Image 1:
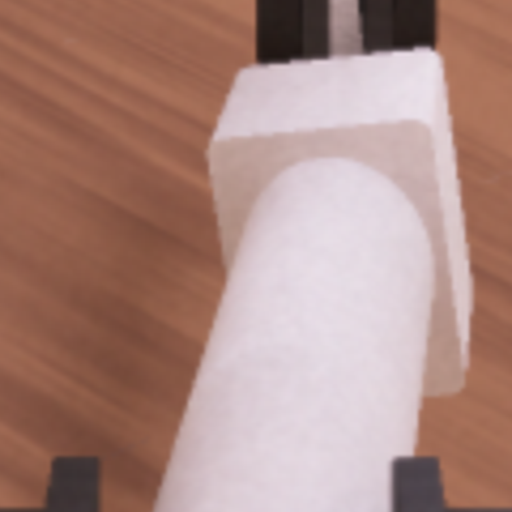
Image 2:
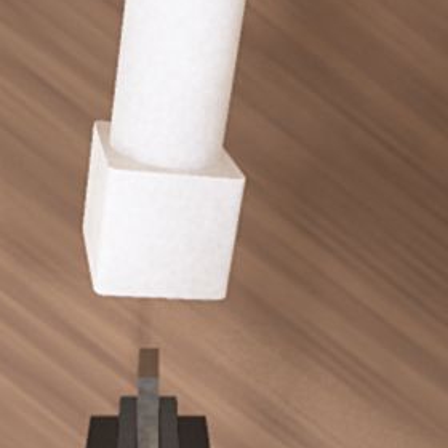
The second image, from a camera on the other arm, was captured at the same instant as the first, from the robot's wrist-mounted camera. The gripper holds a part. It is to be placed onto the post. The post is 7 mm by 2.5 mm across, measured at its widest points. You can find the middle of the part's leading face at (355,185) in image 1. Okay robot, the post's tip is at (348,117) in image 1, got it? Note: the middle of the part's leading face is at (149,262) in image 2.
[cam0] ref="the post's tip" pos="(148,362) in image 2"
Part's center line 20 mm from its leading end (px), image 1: (327,312)
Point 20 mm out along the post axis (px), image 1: (359,228)
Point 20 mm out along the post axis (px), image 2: (149,201)
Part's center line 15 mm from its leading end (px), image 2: (166,135)
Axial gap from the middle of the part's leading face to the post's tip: 12.7 mm
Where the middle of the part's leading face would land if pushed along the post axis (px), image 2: (148,362)
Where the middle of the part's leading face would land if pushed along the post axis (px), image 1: (348,117)
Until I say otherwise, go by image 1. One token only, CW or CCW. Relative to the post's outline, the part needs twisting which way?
CW
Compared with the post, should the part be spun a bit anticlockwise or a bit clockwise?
clockwise
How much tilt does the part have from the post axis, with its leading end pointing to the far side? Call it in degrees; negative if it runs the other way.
1
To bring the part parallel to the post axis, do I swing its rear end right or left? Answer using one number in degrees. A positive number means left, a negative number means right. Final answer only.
-7
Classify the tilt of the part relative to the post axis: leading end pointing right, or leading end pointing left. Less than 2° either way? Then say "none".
Right
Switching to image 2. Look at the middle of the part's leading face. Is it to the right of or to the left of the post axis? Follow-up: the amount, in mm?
0.0 mm
